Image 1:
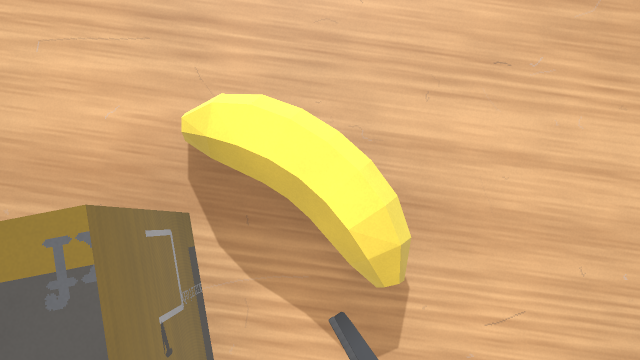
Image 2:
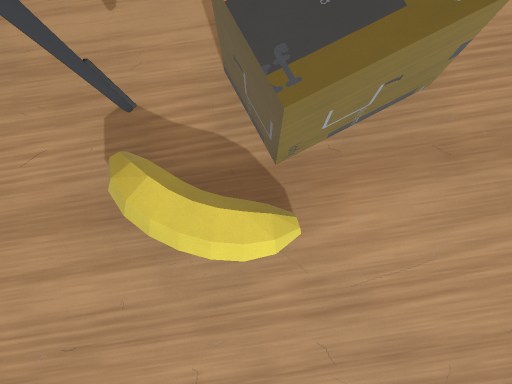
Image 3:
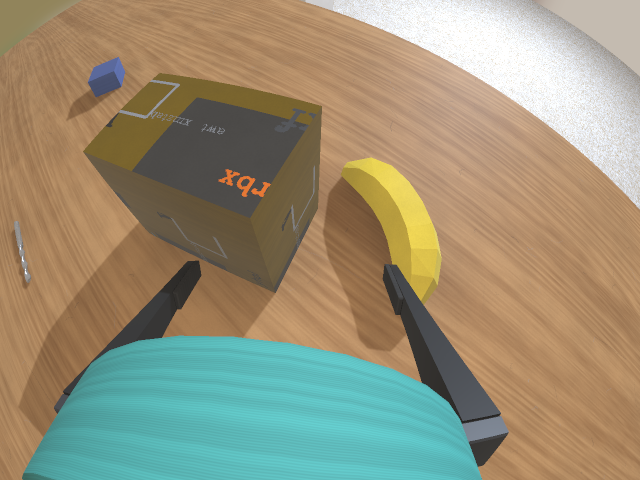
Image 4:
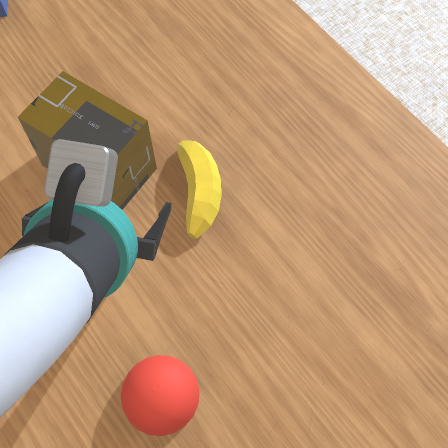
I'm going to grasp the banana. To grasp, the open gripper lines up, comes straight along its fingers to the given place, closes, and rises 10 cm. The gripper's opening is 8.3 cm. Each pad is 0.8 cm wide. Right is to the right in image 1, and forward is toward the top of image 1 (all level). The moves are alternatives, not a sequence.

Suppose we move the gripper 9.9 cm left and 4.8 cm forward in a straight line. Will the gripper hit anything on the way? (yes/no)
yes

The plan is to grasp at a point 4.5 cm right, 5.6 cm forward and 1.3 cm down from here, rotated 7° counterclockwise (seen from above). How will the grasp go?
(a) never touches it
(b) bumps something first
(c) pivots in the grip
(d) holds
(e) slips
a

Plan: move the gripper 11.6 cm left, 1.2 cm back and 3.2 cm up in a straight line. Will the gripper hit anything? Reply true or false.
true

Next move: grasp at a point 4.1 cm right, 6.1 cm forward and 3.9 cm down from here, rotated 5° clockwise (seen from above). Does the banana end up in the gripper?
Yes.

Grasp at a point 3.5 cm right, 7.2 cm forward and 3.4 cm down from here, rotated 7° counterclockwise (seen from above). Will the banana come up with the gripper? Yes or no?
Yes

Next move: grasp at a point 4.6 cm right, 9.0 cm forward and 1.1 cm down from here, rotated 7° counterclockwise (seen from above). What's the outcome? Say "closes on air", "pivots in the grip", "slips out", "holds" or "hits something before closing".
closes on air

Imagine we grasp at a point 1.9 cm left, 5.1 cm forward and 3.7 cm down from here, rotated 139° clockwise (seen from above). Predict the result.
A finger hits the box on the way in.
